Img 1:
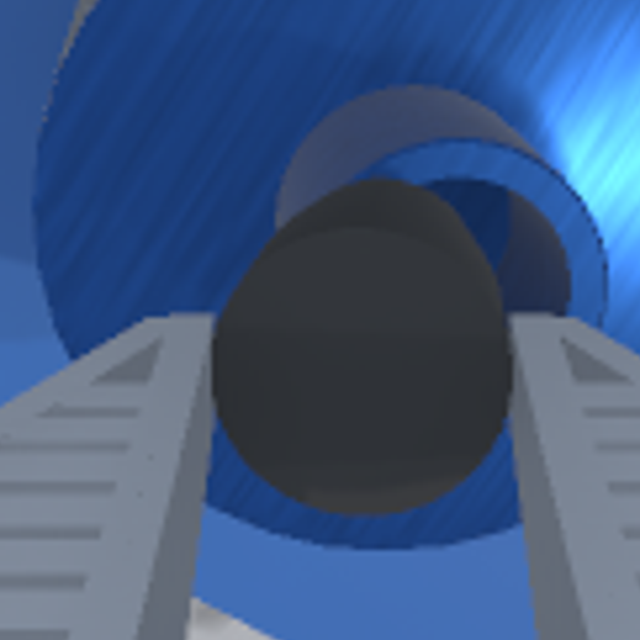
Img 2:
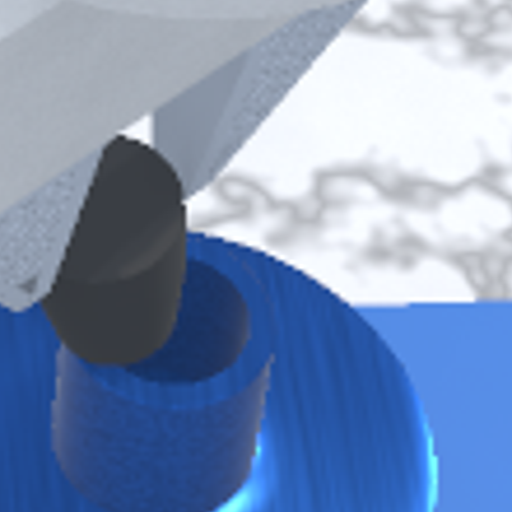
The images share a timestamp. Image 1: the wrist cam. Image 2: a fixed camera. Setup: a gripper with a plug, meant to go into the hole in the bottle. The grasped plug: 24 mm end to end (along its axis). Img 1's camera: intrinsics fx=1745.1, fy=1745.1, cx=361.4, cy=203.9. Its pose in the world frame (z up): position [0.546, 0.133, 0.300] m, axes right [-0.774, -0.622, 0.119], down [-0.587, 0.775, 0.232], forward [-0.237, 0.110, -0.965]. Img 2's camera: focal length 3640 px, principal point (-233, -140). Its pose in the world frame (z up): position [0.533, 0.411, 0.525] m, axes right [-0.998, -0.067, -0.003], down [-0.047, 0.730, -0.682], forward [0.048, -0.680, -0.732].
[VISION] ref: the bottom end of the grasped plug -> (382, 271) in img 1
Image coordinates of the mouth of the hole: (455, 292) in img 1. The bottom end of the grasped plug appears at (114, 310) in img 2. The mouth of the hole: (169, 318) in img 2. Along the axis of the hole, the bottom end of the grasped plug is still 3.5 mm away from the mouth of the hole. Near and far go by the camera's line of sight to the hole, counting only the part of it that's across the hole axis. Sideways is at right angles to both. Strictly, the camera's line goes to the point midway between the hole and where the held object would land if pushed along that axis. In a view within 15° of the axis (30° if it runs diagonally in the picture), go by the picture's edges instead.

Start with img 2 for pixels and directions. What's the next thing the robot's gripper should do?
Swing the plug's back end 7 deg right and 8 deg farther from the camera, pivoting on its leading end. Shift the plug 6.7 mm right and 2.4 mm farther from the camera. Then slide it straight in.
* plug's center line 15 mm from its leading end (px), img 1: (369, 331)
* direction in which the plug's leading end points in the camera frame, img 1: [0.07, -0.24, 0.97]
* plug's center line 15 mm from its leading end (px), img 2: (104, 247)
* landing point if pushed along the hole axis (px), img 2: (112, 327)
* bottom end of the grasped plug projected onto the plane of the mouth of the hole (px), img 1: (376, 259)
